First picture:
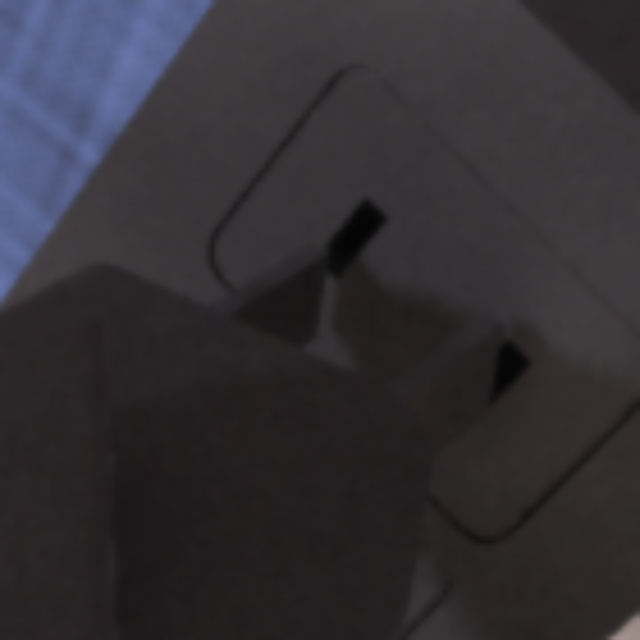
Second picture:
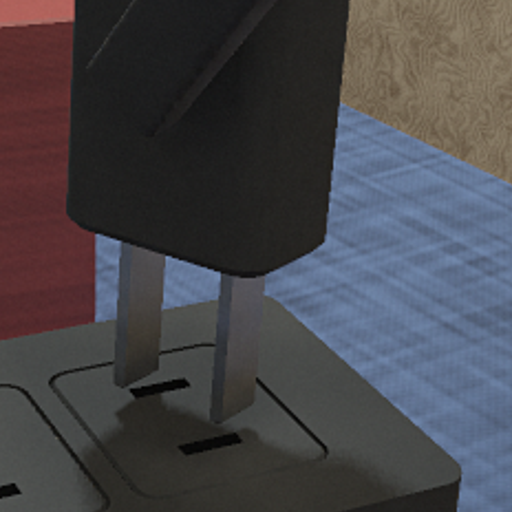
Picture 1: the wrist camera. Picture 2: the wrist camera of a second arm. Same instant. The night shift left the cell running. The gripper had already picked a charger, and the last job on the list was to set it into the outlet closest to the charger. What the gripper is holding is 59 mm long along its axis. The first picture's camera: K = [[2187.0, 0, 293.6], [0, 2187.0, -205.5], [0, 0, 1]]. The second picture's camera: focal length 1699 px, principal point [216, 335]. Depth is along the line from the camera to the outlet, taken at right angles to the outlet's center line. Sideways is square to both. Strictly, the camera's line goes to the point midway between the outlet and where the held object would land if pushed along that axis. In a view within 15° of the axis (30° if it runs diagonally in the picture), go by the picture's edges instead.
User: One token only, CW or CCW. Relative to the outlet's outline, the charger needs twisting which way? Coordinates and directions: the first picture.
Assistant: CW

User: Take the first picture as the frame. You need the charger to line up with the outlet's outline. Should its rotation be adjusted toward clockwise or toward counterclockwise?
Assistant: It should be adjusted toward clockwise.

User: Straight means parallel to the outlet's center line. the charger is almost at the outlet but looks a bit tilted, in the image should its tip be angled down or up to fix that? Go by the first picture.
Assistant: its tip should be angled up.
